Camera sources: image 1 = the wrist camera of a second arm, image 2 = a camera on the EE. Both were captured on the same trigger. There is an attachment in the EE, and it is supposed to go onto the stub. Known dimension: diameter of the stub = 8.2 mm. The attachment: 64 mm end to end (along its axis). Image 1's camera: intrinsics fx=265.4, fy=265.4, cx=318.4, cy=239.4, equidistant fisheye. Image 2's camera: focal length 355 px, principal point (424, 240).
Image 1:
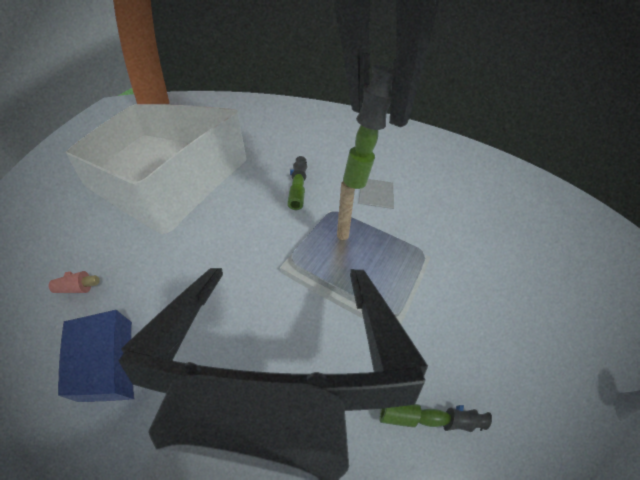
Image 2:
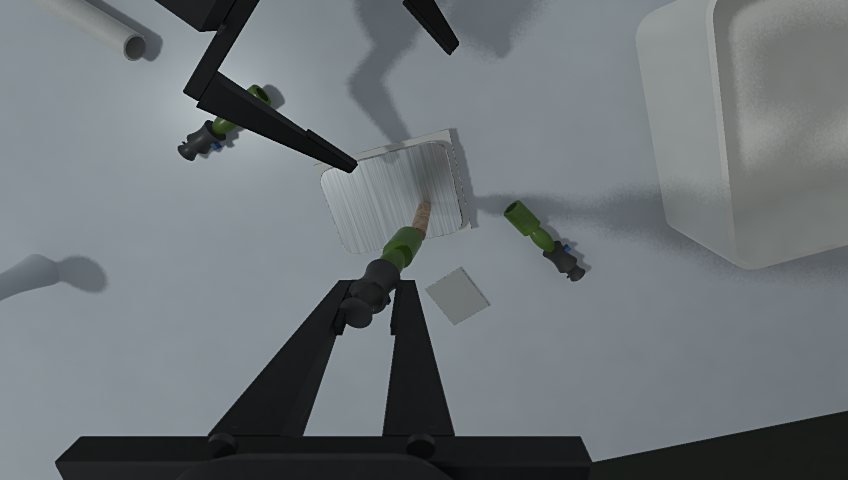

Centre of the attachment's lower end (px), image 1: (354, 180)
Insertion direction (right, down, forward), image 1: [0.00, 0.64, 0.77]
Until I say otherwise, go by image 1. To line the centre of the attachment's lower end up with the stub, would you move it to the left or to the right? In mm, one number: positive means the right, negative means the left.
-3
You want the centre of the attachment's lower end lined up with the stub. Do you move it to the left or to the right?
Left
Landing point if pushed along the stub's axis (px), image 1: (354, 185)
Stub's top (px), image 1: (348, 183)
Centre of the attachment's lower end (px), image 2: (408, 239)
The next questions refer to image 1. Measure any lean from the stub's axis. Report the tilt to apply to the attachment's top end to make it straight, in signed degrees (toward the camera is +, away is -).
-5°
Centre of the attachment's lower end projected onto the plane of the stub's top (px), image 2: (409, 236)
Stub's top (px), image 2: (417, 235)
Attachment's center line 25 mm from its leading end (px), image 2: (393, 261)
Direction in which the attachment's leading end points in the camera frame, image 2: [0.22, -0.36, 0.91]
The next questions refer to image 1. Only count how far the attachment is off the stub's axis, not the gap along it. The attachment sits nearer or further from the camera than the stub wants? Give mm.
Nearer, 2 mm.
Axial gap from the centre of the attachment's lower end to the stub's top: 4 mm
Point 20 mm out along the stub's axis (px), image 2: (412, 251)
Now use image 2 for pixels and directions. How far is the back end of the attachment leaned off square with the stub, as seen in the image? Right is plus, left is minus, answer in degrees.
-8°
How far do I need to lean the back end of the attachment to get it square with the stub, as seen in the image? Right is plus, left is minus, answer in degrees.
8°
